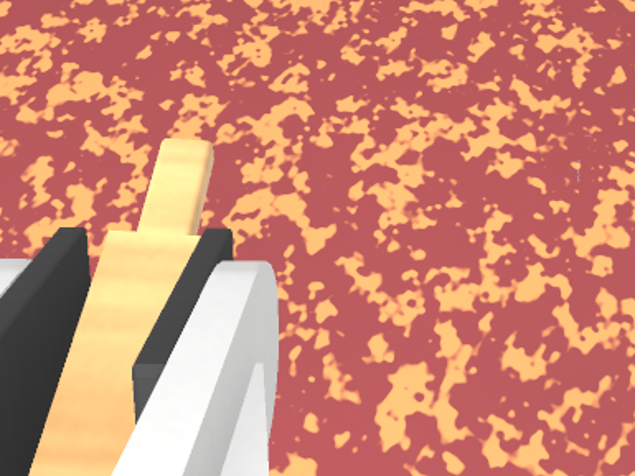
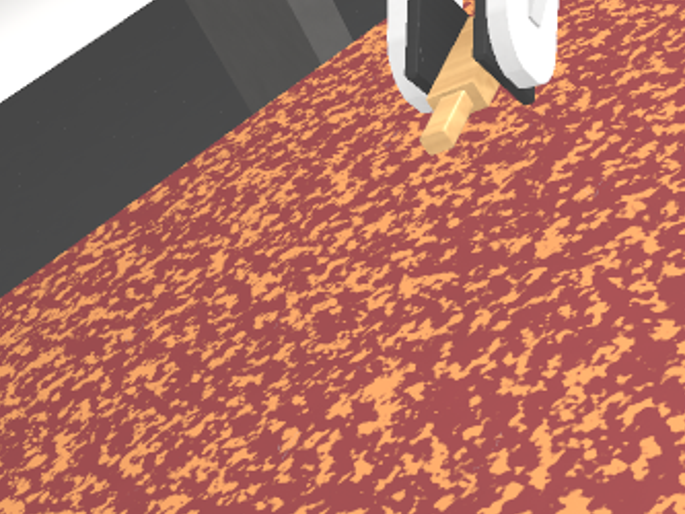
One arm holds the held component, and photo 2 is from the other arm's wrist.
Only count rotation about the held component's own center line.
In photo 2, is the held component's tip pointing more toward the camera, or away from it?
Toward
